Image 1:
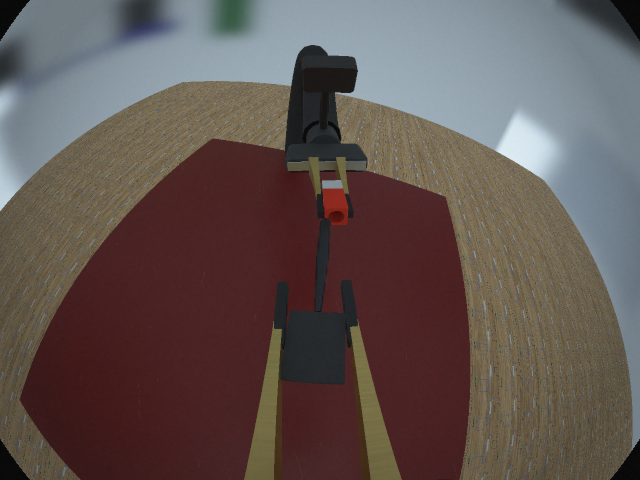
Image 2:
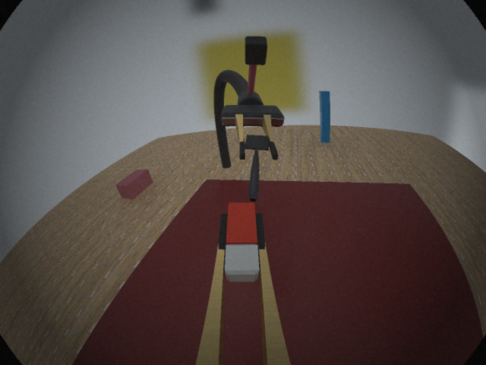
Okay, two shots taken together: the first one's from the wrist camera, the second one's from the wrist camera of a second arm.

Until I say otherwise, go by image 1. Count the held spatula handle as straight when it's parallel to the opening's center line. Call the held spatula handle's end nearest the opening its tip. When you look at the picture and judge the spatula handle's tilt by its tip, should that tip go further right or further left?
The tip should go further left.
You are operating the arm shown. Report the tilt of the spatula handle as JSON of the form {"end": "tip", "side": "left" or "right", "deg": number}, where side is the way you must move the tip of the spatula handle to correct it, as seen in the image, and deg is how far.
{"end": "tip", "side": "left", "deg": 6.0}
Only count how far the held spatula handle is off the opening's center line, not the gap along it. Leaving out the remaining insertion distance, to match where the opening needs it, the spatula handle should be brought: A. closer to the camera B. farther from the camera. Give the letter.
B
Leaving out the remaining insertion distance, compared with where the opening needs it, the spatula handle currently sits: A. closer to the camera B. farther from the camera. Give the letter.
A
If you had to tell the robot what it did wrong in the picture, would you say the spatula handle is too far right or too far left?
I'd say it's too far left.
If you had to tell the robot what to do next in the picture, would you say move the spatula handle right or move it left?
I'd say move it right.
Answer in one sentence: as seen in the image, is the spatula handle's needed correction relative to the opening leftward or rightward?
Its needed correction is rightward.
